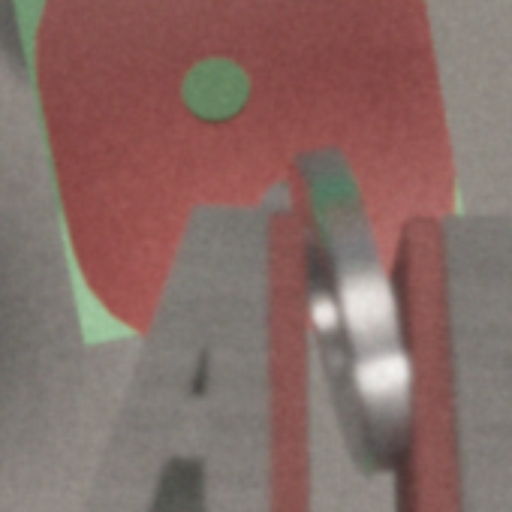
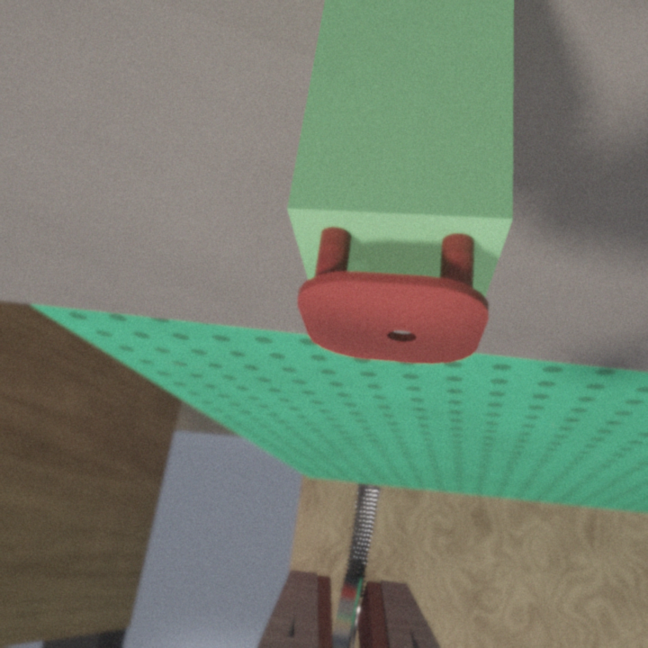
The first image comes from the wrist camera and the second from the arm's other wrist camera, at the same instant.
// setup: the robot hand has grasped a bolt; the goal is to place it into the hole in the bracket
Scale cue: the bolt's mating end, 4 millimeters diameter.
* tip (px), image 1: [289, 209]
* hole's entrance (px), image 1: [216, 91]
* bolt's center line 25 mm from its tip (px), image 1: [360, 332]
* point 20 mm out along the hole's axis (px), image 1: [230, 156]
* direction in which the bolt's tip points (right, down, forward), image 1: [-0.12, -0.12, 0.99]
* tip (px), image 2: [369, 485]
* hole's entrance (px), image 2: [401, 336]
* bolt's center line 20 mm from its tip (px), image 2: [346, 629]
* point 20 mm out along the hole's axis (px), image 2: [391, 451]
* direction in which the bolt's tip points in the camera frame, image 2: [0.19, -0.92, 0.35]
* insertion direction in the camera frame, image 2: [0.13, -0.92, 0.37]
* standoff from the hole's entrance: 25.9 mm
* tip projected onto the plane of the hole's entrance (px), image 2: [384, 329]
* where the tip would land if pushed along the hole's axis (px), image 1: [260, 115]
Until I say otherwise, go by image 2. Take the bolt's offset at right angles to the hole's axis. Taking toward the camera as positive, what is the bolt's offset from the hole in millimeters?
2.4 mm
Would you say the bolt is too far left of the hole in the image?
Yes
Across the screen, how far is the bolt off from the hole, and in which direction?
3.0 mm to the left
